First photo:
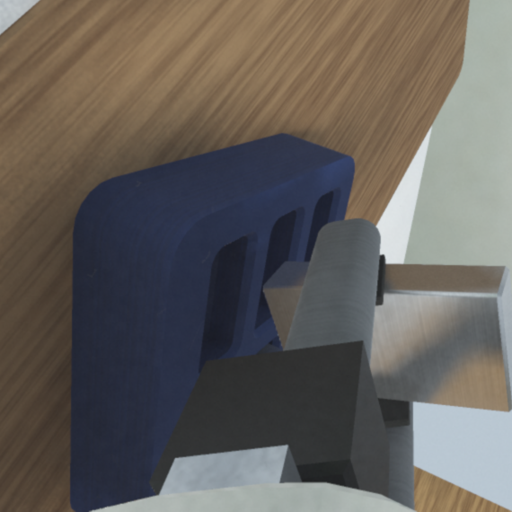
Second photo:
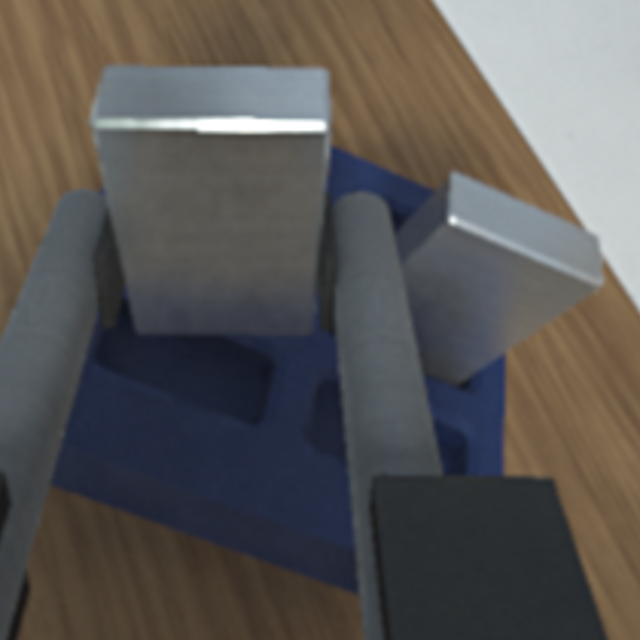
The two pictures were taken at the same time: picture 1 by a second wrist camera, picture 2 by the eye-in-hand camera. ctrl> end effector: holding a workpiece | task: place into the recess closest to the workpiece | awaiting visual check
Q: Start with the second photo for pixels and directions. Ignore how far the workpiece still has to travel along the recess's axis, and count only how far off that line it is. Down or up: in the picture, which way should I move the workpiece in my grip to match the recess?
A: down
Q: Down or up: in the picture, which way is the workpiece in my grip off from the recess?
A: up
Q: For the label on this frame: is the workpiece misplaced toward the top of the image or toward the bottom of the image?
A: Top
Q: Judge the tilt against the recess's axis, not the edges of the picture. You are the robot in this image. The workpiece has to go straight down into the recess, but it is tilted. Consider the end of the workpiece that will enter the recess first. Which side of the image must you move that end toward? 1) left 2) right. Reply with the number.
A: 1
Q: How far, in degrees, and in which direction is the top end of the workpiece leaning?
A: 20.7° to the left
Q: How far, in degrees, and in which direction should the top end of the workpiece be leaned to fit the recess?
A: 20.7° to the right
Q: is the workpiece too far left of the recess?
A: no
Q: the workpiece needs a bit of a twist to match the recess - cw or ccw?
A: cw
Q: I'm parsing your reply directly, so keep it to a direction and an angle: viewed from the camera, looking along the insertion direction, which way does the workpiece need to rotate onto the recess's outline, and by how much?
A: clockwise 11.7°
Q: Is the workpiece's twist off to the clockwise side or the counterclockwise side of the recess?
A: counterclockwise
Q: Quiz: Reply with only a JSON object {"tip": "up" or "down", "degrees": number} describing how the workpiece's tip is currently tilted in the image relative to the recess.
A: {"tip": "down", "degrees": 4.2}
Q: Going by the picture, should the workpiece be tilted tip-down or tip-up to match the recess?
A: tip-up
